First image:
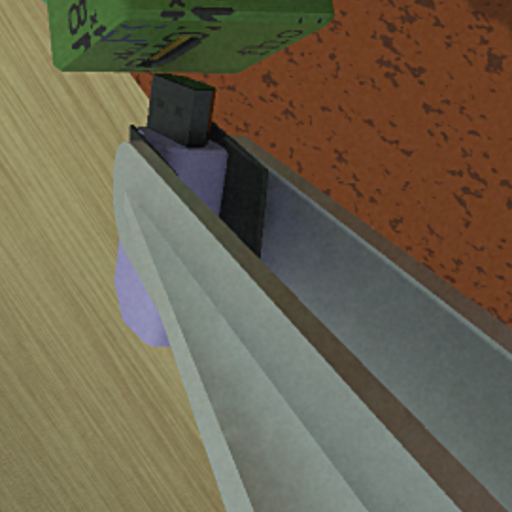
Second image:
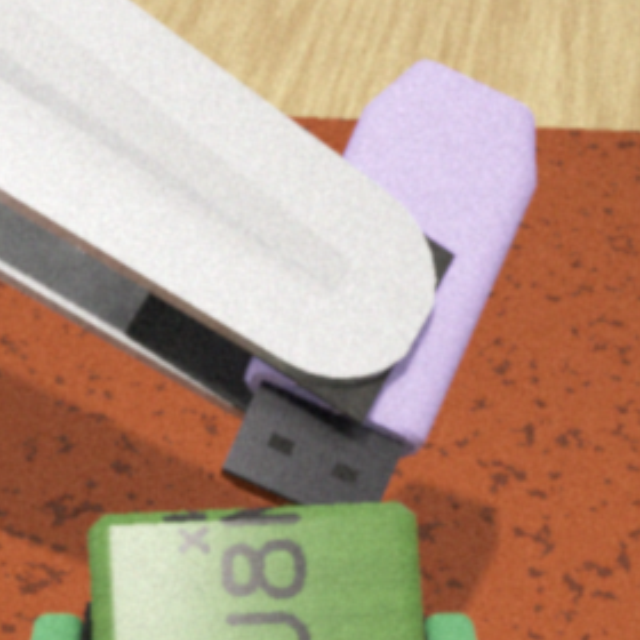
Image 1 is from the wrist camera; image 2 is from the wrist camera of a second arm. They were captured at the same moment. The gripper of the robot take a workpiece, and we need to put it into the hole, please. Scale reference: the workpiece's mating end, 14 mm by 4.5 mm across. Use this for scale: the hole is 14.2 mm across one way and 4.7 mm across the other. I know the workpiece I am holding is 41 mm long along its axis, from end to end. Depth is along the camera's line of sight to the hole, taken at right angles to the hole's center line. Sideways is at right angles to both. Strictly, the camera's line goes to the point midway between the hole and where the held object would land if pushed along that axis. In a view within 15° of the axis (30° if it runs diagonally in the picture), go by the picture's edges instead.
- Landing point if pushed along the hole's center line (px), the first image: (184, 59)
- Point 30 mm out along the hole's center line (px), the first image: (196, 251)
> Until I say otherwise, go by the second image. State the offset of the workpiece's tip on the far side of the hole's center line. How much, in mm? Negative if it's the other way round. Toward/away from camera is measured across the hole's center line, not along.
+4
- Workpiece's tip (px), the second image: (290, 507)
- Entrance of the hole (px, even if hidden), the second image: (262, 539)
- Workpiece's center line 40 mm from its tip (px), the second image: (464, 113)
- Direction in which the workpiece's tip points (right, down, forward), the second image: [-0.40, 0.91, -0.10]
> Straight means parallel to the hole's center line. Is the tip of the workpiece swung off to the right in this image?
No.
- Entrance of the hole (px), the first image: (170, 52)
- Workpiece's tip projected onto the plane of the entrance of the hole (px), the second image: (293, 545)
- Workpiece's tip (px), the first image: (186, 80)
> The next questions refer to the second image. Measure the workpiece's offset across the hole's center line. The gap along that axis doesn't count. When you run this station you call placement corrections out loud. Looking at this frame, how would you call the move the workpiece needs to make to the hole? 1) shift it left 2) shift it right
1
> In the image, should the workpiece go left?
Yes
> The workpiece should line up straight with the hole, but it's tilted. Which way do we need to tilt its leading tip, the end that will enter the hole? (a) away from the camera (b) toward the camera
a
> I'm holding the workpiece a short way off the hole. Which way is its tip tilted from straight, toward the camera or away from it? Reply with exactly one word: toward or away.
toward
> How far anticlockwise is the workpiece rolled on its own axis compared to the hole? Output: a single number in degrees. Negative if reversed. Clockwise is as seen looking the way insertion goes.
+2
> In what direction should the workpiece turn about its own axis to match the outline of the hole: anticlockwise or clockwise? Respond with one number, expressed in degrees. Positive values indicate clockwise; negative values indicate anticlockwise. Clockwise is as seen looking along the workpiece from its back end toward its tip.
+2
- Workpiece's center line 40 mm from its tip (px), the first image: (154, 322)
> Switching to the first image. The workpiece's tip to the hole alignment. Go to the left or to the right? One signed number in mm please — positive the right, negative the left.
-2
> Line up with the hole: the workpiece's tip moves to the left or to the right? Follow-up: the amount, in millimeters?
Left, 2 mm
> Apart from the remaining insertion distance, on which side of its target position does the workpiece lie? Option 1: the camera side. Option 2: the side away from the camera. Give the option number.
2
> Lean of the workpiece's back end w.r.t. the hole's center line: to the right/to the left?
Left
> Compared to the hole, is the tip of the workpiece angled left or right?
Right.
